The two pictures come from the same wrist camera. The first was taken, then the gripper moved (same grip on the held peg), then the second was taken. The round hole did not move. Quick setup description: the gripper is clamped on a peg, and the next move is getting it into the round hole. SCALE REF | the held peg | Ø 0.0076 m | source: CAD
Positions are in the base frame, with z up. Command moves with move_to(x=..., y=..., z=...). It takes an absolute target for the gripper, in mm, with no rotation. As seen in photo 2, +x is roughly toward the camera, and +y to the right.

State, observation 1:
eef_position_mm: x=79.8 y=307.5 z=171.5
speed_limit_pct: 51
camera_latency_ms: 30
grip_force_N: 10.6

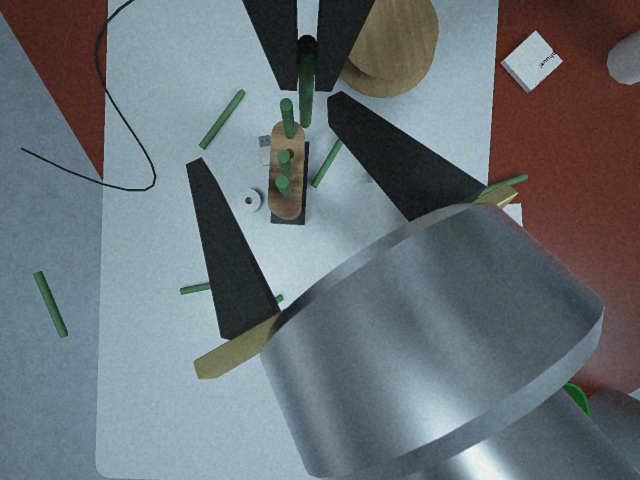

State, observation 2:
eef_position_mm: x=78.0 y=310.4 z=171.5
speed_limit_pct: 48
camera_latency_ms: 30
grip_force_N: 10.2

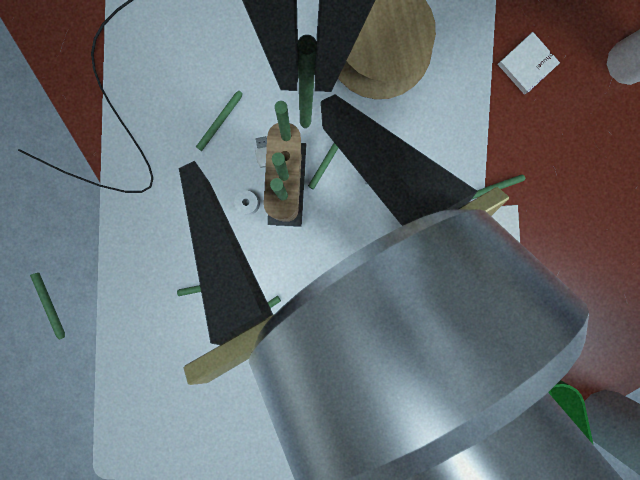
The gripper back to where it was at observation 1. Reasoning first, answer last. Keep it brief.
Now at x=78.0 y=310.4 z=171.5
Move by x=1.8 y=-2.9 z=0.0
x: 78.0 + 1.8 = 79.8
y: 310.4 - 2.9 = 307.5
z: 171.5 + 0.0 = 171.5
Answer: move_to(x=79.8, y=307.5, z=171.5)

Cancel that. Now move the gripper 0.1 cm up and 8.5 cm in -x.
move_to(x=-7.0, y=310.4, z=172.5)

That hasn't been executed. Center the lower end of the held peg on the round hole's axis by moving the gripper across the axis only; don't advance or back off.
move_to(x=93.1, y=296.1, z=171.5)
